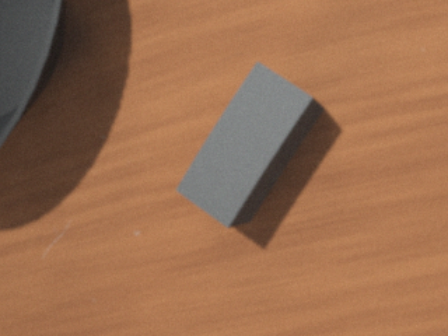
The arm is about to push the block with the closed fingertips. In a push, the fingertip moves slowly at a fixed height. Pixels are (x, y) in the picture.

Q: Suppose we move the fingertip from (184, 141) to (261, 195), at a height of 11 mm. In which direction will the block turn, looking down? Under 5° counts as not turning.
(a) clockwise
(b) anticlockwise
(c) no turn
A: b

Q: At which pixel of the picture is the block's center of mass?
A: (252, 146)

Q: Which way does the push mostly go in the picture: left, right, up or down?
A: right
